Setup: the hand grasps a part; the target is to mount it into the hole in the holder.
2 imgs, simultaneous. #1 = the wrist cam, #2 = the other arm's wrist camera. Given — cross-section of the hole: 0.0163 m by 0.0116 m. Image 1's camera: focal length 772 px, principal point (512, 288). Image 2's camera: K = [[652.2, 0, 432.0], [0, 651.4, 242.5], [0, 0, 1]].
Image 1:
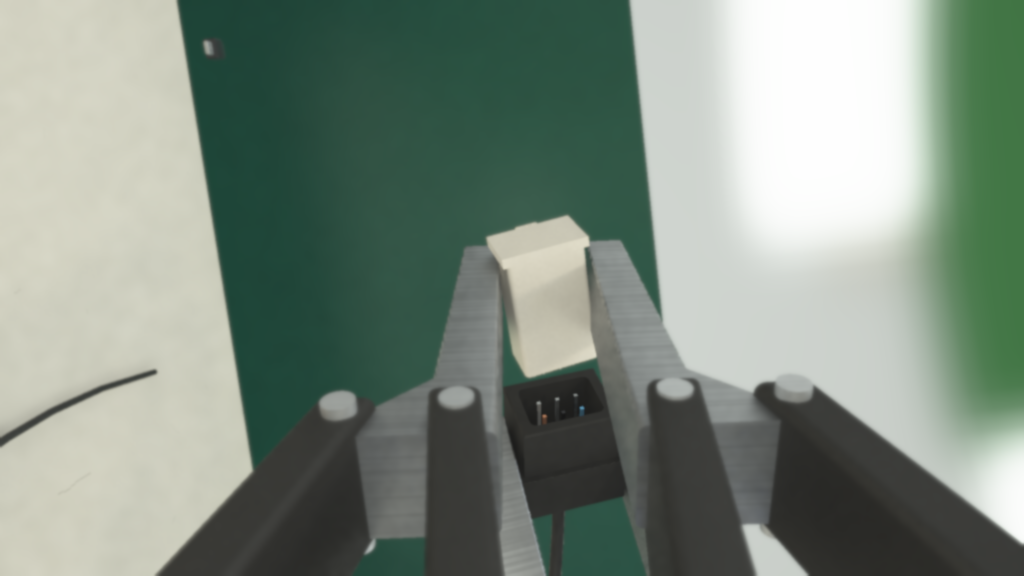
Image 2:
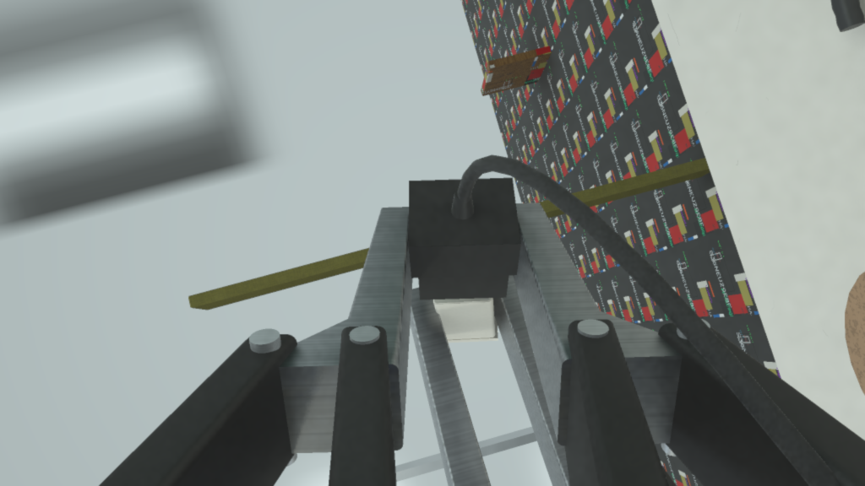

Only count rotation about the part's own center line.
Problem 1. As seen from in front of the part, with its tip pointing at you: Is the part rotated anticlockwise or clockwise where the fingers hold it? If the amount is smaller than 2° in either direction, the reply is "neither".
clockwise
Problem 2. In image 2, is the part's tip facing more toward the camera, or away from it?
toward
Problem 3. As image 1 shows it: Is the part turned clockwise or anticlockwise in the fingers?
anticlockwise
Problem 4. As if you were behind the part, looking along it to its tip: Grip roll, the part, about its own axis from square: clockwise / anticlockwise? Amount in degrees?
16° anticlockwise
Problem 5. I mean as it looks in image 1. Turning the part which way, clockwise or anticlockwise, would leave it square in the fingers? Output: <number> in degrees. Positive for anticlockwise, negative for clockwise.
-16
